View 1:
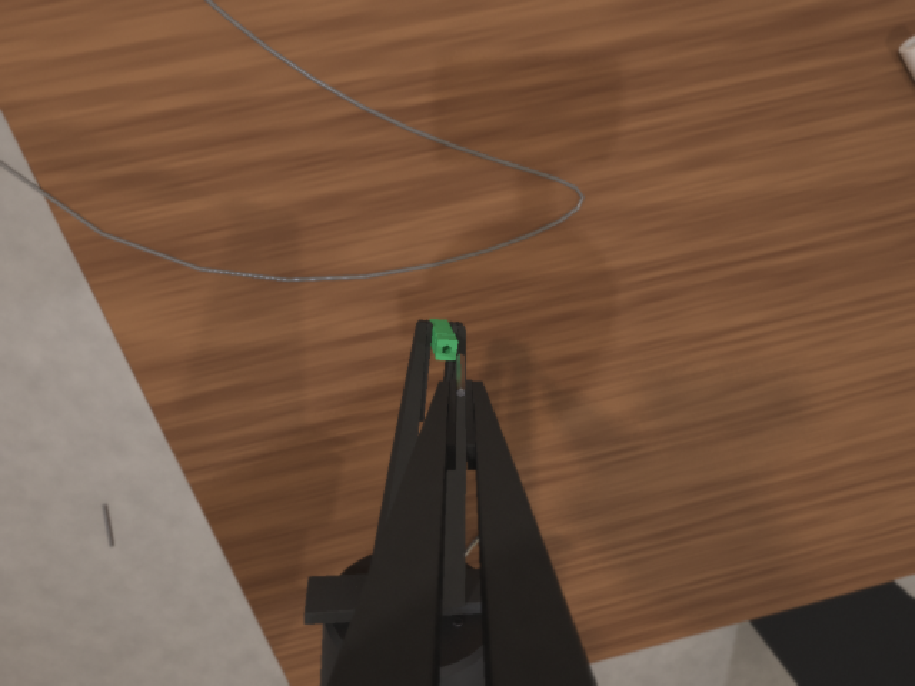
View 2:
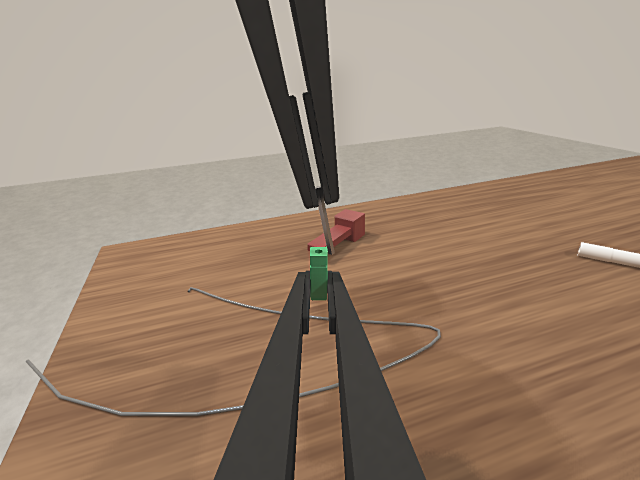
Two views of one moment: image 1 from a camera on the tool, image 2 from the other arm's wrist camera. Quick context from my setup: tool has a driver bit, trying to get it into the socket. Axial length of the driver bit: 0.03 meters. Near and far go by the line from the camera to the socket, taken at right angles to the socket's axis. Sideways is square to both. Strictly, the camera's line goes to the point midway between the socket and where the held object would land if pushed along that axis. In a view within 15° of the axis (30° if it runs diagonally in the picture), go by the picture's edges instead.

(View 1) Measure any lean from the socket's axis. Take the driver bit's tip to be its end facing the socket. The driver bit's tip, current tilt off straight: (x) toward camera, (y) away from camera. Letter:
y
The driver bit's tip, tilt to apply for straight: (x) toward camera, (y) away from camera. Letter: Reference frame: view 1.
x
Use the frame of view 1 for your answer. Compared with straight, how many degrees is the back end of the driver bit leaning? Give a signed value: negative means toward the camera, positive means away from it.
-6°
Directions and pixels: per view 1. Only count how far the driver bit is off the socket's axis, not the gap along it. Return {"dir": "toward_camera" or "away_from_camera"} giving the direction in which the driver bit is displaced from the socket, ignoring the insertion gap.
{"dir": "away_from_camera"}
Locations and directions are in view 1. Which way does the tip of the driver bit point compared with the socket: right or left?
Right
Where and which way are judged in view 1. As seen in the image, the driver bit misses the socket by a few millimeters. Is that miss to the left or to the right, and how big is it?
To the right, 4 mm
